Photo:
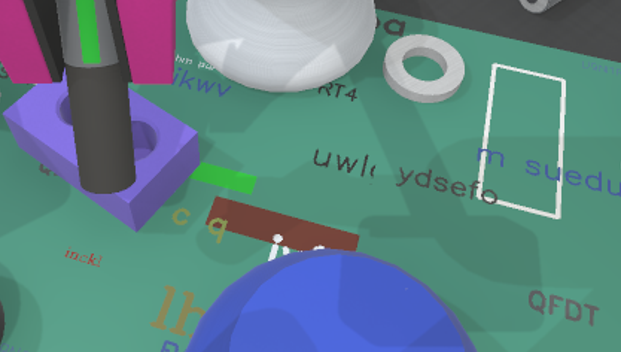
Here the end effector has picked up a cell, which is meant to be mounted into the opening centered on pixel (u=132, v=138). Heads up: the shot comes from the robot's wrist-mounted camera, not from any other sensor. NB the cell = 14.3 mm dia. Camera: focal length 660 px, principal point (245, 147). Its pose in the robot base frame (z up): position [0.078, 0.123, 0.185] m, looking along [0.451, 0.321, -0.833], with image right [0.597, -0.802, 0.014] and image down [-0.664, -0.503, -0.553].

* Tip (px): (108, 181)
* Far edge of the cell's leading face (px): (103, 169)
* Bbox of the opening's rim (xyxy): [107, 118, 156, 159]
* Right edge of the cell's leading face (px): (136, 177)
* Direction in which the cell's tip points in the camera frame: [0.00, 0.90, 0.44]
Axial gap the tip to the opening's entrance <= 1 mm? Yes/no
No
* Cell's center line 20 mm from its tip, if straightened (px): (94, 137)
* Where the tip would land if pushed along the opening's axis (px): (118, 213)
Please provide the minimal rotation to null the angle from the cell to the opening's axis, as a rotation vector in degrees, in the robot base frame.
[19, -24, 0]
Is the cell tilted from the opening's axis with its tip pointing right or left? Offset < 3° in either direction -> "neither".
Left
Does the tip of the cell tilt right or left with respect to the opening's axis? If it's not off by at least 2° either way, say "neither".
Left
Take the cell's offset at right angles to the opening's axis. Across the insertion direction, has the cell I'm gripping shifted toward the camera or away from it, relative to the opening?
It has shifted toward the camera.
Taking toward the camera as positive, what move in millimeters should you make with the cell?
-23.9 mm
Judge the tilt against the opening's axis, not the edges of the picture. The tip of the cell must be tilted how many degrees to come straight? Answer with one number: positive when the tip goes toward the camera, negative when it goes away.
-29.1°
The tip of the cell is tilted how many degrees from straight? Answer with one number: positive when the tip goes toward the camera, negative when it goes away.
+29.1°
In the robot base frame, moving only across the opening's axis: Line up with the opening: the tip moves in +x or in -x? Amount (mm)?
+x, 21.4 mm
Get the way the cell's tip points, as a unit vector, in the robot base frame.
[-0.39, -0.31, -0.86]
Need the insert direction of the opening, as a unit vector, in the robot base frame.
[0.00, 0.00, -1.00]
